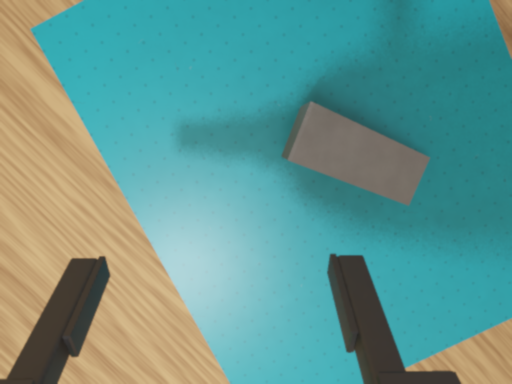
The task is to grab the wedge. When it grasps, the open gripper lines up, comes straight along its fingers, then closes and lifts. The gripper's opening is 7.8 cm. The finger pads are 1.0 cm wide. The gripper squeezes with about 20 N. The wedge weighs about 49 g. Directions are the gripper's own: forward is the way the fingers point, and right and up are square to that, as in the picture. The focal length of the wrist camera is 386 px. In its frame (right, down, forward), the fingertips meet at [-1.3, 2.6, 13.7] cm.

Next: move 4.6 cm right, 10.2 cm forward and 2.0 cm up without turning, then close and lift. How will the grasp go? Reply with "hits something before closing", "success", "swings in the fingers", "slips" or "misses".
slips

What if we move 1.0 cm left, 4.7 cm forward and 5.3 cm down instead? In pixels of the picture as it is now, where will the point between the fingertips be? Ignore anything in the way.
[209, 275]

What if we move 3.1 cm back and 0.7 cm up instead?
[211, 325]

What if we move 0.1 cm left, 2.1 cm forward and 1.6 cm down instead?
[221, 256]

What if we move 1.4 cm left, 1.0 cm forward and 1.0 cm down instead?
[186, 265]
